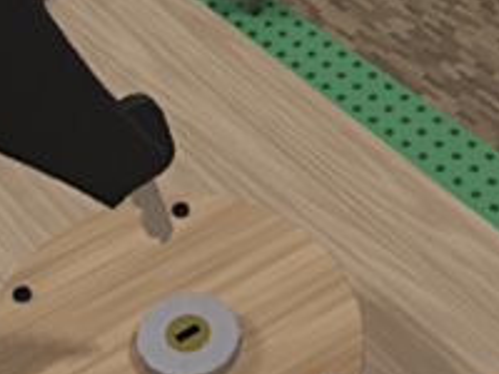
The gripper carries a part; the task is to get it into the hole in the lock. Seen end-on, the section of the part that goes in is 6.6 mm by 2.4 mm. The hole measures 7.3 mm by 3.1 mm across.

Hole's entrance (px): [187, 333]
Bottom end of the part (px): [162, 239]
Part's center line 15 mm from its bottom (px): [145, 199]
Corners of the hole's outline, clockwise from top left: [173, 336], [196, 323], [201, 330], [179, 343]
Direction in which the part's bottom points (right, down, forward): [0.11, 0.43, 0.90]
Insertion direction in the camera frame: [0.03, 0.48, 0.88]
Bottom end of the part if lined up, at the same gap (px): [162, 240]
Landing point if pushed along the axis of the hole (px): [188, 333]
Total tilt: 5°
